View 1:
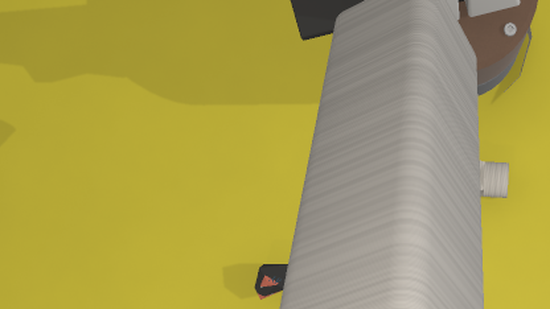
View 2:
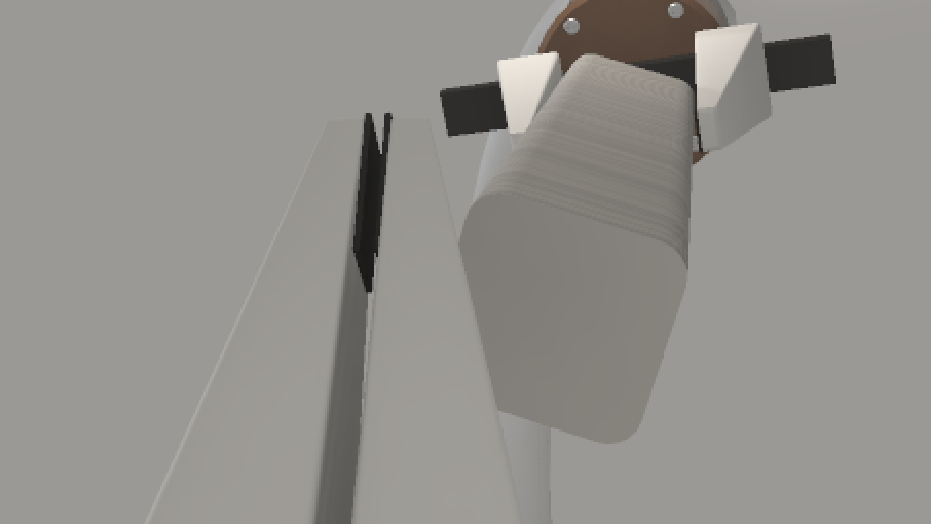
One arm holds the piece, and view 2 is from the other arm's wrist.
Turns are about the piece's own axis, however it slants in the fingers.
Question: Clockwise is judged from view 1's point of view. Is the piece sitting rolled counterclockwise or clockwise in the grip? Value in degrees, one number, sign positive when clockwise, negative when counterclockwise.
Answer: -25.0

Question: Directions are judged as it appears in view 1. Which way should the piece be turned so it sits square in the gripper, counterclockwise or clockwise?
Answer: Clockwise
